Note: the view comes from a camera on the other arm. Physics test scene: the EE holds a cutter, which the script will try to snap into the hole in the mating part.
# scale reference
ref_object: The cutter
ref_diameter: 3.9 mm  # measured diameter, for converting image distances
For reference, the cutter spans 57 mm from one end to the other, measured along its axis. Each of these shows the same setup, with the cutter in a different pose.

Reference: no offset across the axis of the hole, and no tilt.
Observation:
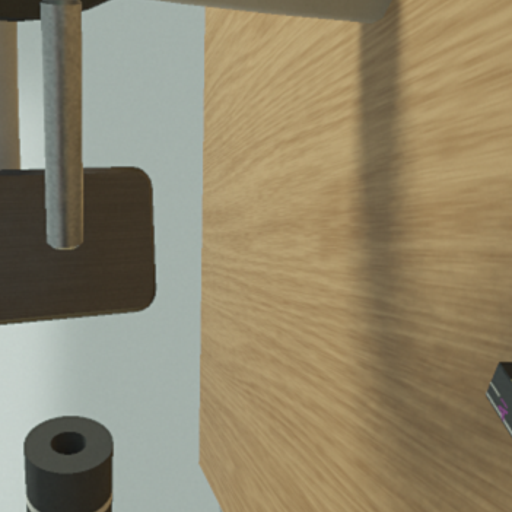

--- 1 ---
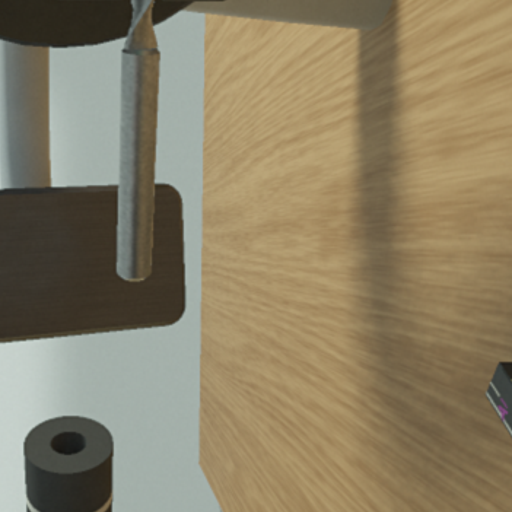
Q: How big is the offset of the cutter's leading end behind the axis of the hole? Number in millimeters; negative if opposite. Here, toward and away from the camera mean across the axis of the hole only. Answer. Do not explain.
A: 2
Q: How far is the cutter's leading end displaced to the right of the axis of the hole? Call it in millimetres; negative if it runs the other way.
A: 8
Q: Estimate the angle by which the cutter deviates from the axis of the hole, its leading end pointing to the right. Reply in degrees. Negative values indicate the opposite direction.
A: 0
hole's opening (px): (68, 442)

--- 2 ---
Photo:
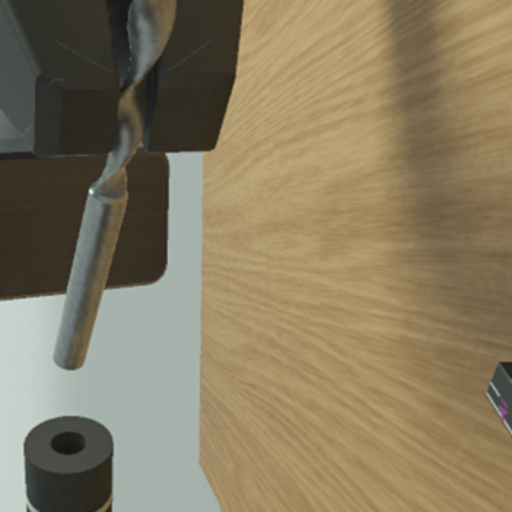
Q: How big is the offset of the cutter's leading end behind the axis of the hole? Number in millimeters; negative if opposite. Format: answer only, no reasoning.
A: 1
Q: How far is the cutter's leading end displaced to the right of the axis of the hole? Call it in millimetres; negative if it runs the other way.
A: 0
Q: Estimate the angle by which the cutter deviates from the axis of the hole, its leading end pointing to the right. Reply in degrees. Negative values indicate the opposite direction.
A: -10
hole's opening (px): (68, 442)

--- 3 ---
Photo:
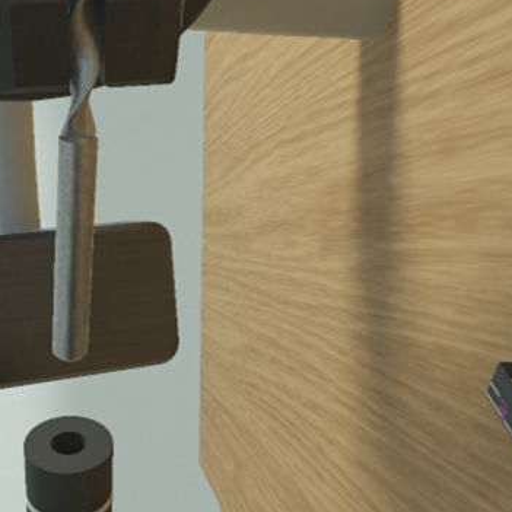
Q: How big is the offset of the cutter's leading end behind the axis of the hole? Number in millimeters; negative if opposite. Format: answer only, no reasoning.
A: -3
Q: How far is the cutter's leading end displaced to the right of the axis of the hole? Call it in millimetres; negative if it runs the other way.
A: 0
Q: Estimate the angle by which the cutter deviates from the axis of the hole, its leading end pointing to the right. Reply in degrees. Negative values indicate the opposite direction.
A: -3
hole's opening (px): (68, 442)

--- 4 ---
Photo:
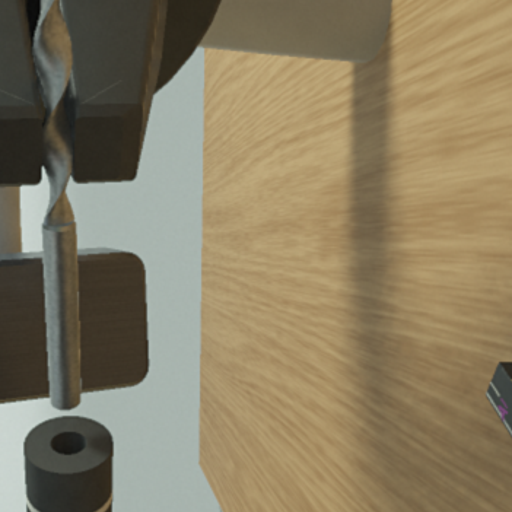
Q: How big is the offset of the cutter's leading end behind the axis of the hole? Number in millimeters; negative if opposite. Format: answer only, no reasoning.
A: 3
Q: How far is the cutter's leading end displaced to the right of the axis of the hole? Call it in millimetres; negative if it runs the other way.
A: 0
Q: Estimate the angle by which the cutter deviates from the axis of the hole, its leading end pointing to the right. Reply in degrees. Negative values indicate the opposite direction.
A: 1
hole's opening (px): (68, 442)
